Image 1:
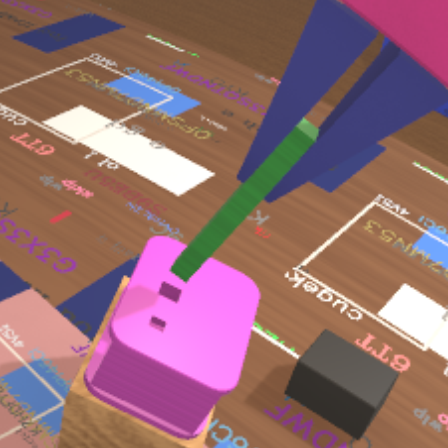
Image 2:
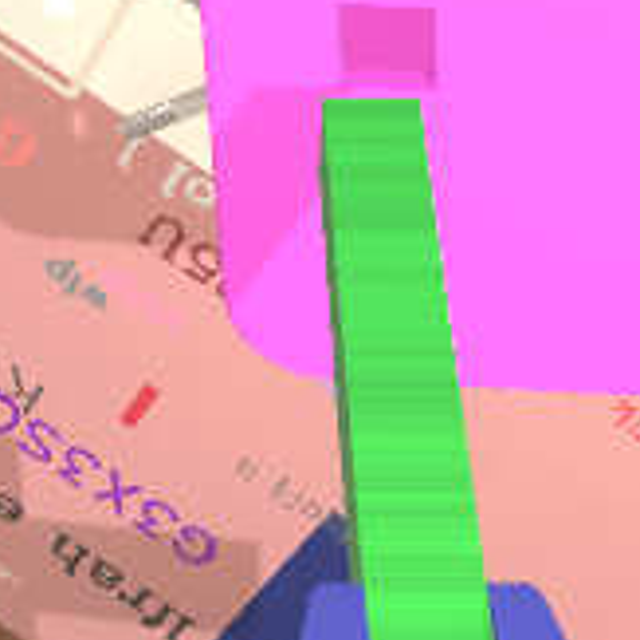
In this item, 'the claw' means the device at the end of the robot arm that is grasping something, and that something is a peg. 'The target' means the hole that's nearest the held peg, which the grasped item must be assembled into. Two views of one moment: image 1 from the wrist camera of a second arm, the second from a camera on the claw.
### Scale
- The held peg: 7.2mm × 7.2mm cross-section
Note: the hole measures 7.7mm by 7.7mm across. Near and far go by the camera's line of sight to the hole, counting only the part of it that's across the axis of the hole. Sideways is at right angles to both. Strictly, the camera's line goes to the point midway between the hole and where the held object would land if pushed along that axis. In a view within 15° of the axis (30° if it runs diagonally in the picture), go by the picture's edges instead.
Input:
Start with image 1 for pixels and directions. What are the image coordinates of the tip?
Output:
[180, 270]
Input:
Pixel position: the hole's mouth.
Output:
[170, 292]
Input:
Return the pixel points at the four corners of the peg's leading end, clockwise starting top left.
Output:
[176, 258], [192, 270], [185, 283], [169, 270]
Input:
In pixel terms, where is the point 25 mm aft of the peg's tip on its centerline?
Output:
[219, 227]
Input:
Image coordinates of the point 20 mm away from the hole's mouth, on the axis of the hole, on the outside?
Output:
[192, 251]
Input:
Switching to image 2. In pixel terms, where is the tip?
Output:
[368, 137]
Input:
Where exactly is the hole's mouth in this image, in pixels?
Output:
[387, 47]
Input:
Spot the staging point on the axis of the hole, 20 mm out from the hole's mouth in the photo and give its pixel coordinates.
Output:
[361, 197]
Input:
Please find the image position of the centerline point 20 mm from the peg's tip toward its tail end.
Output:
[388, 326]
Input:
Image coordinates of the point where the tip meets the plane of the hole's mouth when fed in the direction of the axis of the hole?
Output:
[382, 56]
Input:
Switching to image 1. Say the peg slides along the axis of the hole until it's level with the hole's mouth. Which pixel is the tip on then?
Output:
[168, 292]
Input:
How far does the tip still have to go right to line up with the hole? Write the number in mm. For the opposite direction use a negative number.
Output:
0.3
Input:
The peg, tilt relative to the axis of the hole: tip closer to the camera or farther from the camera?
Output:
Farther
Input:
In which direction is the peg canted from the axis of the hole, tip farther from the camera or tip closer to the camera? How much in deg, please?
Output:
5° farther
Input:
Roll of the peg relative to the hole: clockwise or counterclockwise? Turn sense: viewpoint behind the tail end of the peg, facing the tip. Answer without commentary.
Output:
Clockwise
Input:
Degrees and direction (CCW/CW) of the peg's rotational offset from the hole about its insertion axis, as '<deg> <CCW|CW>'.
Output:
5 CW
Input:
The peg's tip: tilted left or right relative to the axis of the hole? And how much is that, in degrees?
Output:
10° left
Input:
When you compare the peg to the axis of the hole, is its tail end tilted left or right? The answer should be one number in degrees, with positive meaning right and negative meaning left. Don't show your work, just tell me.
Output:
10
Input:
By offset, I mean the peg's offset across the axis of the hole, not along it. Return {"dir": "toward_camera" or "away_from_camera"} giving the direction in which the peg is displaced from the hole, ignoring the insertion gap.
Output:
{"dir": "toward_camera"}
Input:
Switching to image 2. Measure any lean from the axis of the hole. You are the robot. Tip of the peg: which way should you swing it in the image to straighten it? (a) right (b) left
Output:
a
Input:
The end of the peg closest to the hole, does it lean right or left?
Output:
It leans left.
